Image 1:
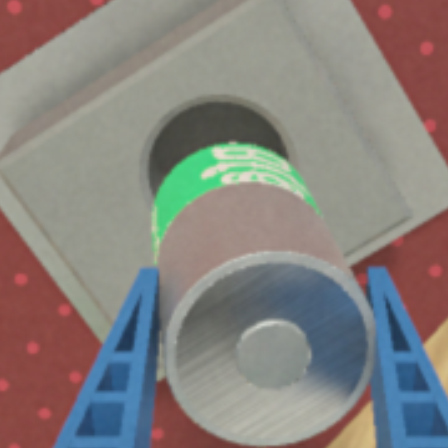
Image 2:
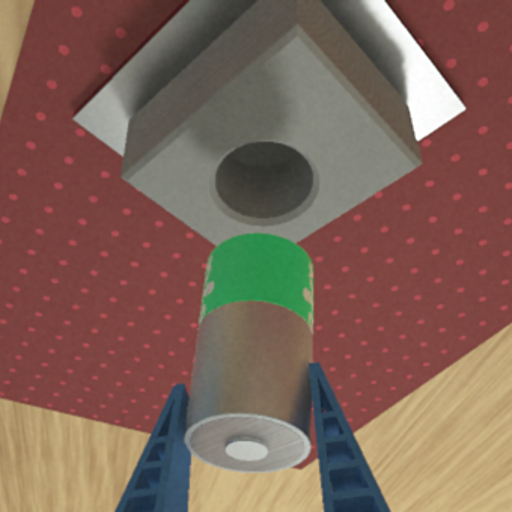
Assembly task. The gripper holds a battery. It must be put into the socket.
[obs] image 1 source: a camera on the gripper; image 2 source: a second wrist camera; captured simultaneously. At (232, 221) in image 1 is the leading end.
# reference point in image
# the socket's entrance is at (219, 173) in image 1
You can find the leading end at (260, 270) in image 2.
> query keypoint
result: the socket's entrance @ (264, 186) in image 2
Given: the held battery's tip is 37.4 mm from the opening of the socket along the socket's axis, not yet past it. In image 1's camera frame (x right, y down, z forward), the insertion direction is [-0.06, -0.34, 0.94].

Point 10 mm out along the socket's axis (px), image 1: (220, 185)
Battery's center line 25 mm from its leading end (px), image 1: (246, 266)
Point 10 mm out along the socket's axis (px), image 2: (264, 206)
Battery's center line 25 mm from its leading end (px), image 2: (255, 335)
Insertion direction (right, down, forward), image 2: [-0.01, -0.83, 0.55]
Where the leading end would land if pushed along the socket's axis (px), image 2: (258, 187)
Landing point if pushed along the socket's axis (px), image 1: (228, 172)
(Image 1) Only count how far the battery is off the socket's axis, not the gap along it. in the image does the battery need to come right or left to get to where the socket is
left
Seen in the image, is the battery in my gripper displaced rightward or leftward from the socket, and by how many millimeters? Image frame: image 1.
Rightward, 2 mm
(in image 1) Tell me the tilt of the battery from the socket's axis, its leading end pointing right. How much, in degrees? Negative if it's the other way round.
-4
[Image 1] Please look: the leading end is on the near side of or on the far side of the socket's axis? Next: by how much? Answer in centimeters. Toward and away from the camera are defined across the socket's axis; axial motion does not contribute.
0.0 cm
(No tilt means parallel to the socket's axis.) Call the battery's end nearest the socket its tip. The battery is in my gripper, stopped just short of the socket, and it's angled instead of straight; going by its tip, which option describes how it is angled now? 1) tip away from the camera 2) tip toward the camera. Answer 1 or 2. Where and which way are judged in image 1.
2
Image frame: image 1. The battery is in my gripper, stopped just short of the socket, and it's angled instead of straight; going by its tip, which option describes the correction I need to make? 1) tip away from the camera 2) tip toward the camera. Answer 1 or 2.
1
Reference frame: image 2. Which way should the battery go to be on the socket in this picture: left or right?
right
